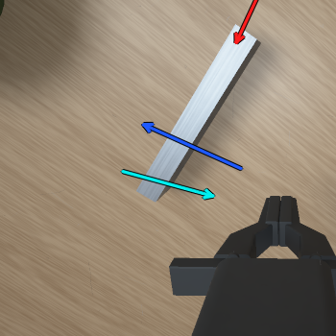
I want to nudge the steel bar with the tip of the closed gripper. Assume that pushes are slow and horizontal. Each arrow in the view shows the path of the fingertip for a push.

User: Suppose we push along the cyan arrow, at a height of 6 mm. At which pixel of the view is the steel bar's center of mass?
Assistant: [198, 117]

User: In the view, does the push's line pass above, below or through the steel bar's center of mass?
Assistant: Below it

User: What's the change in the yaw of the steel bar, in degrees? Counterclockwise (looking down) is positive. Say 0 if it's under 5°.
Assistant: 37
